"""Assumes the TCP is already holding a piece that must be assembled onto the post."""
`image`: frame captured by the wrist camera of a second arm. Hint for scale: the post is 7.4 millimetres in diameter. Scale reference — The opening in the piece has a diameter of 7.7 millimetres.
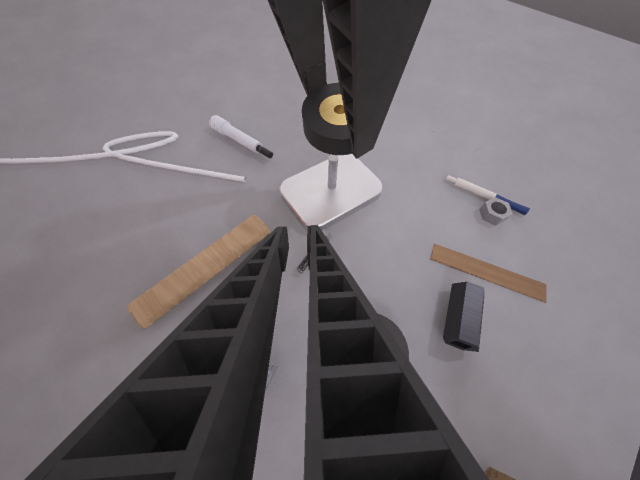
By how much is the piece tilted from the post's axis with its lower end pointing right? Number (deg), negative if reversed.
1
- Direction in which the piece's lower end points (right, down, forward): [0.00, 0.37, 0.93]
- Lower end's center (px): (339, 127)
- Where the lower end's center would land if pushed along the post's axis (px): (336, 161)
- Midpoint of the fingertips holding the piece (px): (339, 123)
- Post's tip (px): (333, 157)
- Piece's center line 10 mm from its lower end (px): (339, 114)
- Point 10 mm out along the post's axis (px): (334, 146)
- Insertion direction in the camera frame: [-0.02, 0.48, 0.88]

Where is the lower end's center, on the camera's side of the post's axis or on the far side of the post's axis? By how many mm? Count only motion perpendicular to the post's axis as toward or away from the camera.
Camera's side, 4 mm

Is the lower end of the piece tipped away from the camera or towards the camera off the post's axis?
Away

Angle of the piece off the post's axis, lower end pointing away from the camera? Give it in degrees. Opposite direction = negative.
7
